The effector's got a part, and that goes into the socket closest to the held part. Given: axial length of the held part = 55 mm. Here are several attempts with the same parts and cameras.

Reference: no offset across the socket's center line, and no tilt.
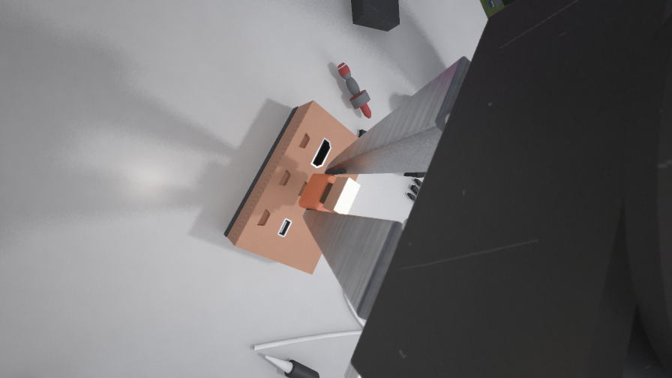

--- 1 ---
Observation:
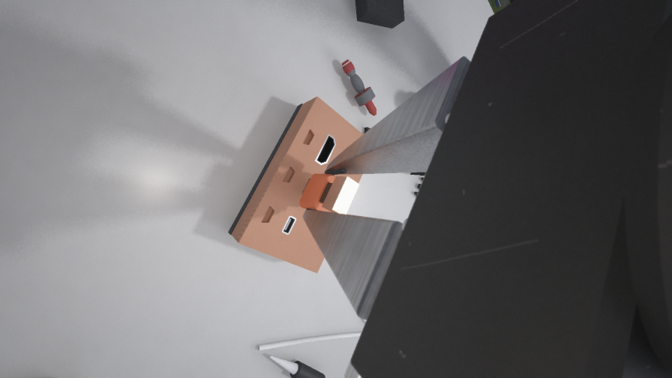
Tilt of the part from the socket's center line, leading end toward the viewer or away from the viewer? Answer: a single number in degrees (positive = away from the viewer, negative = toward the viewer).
0
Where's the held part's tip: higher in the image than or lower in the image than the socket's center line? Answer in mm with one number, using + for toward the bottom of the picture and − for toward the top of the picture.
3.1
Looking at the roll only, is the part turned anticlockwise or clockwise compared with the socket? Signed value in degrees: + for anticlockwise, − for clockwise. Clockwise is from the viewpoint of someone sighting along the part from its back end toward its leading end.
1
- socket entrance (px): (308, 186)

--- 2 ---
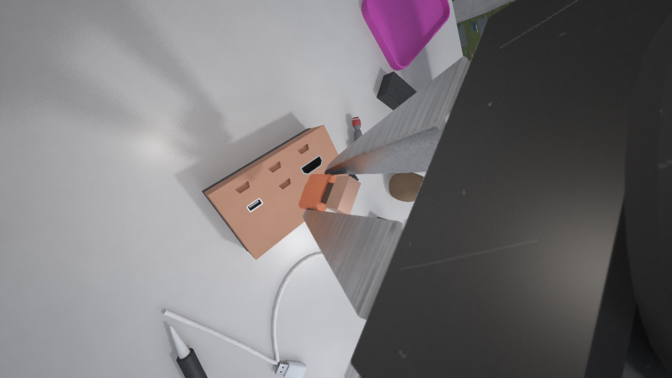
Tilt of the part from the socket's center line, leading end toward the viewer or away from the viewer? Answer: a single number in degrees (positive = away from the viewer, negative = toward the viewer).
-3
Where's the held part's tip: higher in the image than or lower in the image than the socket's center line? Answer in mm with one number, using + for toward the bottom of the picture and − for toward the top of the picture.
3.1
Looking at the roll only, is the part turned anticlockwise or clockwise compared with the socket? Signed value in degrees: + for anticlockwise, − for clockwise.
32
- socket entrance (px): (285, 184)

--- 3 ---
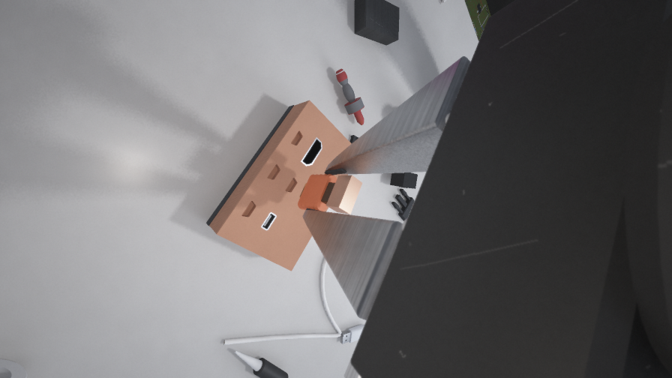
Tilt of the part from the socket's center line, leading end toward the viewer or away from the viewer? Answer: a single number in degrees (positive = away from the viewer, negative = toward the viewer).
-2
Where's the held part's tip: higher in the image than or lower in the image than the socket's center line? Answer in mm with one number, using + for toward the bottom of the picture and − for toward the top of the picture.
2.4
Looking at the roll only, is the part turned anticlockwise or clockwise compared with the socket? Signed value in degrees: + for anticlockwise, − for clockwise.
6
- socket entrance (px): (291, 185)

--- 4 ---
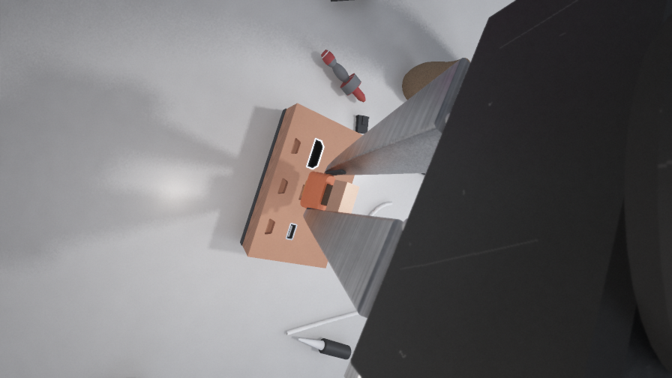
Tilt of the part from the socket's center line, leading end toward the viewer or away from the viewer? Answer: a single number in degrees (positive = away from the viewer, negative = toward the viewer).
-7
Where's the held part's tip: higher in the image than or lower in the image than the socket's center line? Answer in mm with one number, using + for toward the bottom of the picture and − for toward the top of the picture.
-4.1
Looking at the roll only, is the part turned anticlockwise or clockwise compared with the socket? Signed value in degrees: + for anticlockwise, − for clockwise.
0
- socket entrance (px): (303, 192)

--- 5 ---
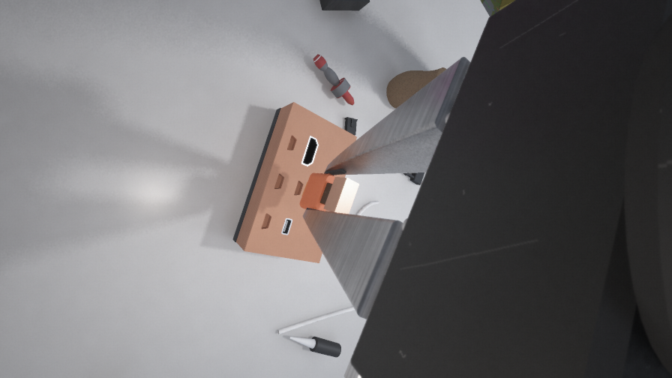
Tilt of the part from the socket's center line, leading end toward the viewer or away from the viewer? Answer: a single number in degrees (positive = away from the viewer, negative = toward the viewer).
0
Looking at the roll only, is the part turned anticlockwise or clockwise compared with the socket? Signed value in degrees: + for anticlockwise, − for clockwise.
-4
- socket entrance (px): (299, 188)

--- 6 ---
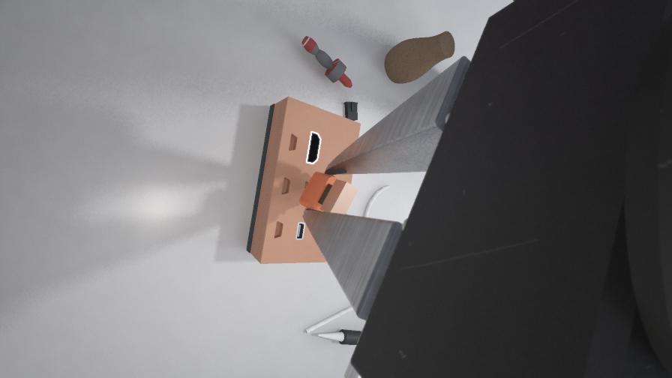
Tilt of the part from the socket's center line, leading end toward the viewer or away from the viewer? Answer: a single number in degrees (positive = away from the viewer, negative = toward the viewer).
3
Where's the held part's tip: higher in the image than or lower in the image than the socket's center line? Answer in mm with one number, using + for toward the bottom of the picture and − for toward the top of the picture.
-1.6
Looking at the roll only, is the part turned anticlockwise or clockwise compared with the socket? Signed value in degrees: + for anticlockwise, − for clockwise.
-19
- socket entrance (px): (307, 189)
